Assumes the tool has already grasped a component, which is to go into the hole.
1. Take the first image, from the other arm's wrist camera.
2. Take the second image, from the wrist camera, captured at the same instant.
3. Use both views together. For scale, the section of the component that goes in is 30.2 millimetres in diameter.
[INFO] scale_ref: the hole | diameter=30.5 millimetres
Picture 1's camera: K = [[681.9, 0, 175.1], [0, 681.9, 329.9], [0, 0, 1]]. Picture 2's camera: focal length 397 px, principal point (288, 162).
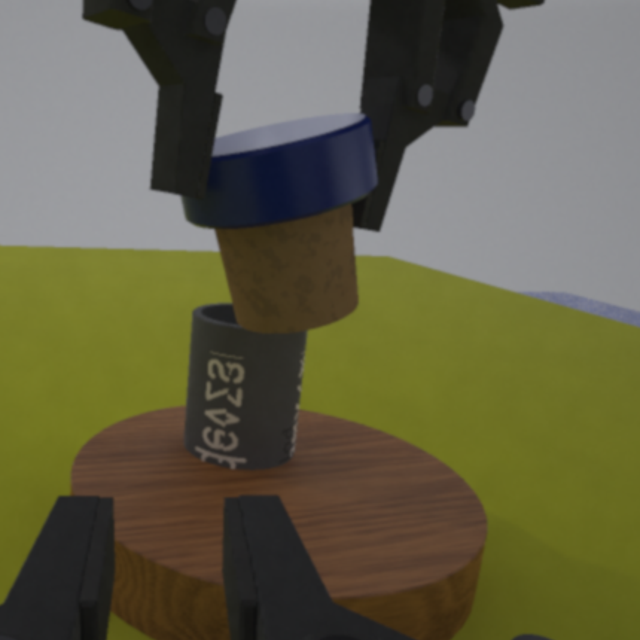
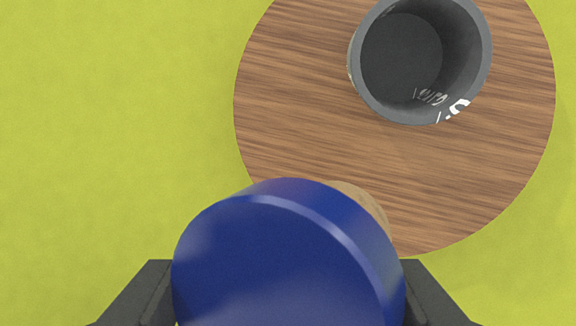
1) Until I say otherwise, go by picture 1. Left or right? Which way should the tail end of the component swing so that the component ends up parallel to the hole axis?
right
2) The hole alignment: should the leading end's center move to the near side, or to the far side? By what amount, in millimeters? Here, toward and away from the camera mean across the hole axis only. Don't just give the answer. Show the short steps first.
Leading end at (296, 308), hole at (250, 314)
Gap along the axis ≈ 12.8 mm
Pushed straight in, it lands at (290, 361)
Its miss has a component of 41.5 px to the near side
Scale that way ≈ 0.88 px/mm
Offset = 41.5 / 0.88 = 47.2 mm
So: far side, 47.2 mm
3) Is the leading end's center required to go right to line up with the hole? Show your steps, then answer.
Leading end at (296, 308), hole at (250, 314)
Gap along the axis ≈ 12.8 mm
Pushed straight in, it lands at (290, 361)
Its miss has a component of 44.3 px right
Scale that way ≈ 3.7 px/mm
Offset = 44.3 / 3.7 = 12.0 mm
So: no
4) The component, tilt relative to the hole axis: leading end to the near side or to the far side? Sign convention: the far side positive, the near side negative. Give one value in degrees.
9
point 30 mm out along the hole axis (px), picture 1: (258, 216)
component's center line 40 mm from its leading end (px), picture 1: (268, 135)
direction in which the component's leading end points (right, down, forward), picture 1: [0.21, 0.91, 0.35]
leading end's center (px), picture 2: (336, 233)
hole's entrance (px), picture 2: (420, 57)
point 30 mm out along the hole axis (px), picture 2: (452, 56)
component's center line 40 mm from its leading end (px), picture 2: (266, 316)
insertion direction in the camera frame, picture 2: [0.12, -0.25, 0.96]
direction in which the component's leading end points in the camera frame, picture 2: [0.40, -0.19, 0.90]
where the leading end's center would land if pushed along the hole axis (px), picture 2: (336, 215)
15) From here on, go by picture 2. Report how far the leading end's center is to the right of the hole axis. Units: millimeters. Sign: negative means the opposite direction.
-20.0
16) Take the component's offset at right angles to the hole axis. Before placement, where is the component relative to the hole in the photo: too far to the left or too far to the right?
It's too far to the left.
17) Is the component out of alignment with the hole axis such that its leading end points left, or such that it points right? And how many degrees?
right, 17°
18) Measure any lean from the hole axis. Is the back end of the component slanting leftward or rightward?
It slants leftward.
